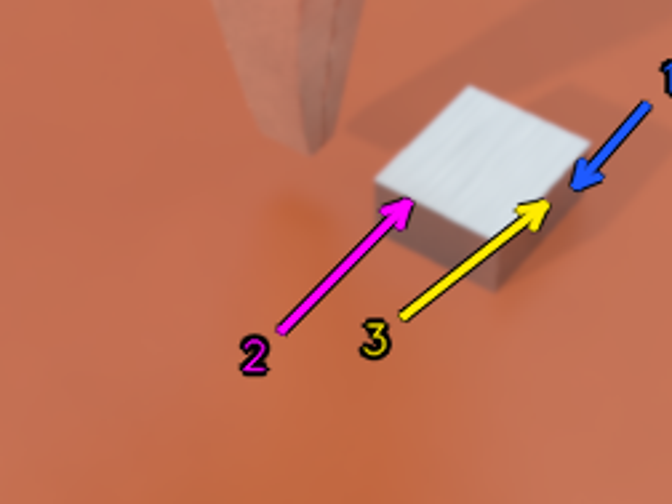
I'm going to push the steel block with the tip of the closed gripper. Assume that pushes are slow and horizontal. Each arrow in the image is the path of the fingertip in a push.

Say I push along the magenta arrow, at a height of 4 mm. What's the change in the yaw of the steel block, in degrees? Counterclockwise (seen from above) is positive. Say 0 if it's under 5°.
-10
